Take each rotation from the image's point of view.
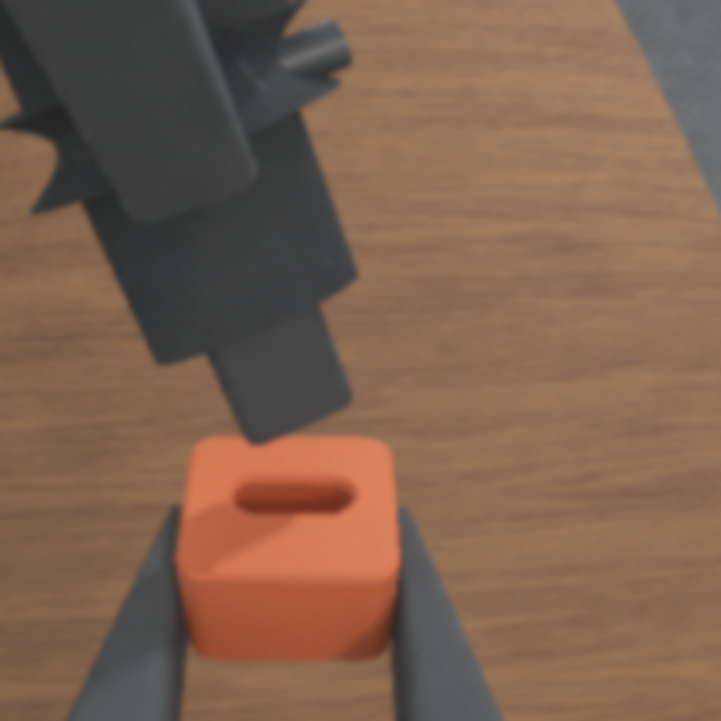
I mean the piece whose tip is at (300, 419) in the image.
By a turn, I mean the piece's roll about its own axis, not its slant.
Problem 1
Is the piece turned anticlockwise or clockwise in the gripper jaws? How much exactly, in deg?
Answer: Anticlockwise, 18.3°
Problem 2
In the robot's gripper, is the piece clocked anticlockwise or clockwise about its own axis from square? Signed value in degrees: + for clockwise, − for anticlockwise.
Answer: -18.3
